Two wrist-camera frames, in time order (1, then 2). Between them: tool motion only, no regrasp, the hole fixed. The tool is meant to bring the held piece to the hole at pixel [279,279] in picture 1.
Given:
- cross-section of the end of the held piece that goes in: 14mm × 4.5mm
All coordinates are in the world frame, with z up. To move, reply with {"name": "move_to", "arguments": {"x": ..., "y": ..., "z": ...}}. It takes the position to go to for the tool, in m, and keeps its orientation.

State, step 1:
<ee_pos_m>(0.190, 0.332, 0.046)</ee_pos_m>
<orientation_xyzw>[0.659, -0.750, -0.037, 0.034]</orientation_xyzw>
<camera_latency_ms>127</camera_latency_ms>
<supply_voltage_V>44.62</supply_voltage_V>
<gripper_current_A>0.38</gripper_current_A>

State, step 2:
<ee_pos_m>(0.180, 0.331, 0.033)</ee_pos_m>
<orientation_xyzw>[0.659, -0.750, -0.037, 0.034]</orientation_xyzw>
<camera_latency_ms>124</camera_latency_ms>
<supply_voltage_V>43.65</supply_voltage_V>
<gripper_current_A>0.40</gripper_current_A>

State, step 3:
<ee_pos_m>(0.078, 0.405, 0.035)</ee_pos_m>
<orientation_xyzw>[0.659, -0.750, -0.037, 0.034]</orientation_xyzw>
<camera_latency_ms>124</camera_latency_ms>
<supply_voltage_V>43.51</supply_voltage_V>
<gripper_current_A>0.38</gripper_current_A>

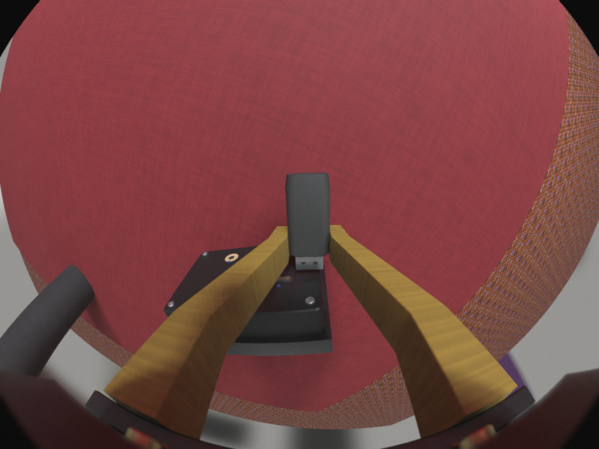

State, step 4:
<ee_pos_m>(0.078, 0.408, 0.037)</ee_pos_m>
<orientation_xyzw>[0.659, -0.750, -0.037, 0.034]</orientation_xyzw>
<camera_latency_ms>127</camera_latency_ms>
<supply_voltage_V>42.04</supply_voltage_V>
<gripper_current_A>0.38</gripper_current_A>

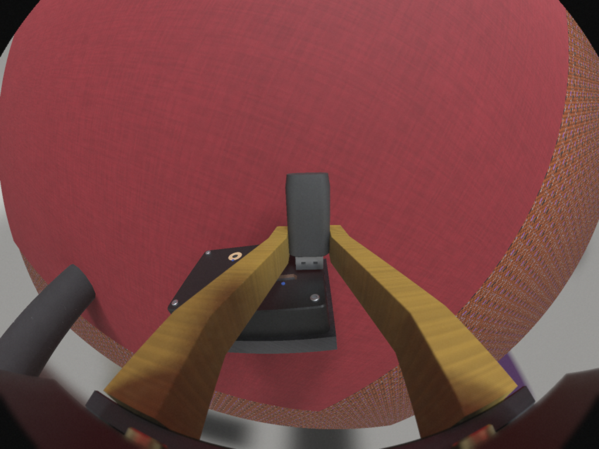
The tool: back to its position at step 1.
{"name": "move_to", "arguments": {"x": 0.190, "y": 0.332, "z": 0.046}}
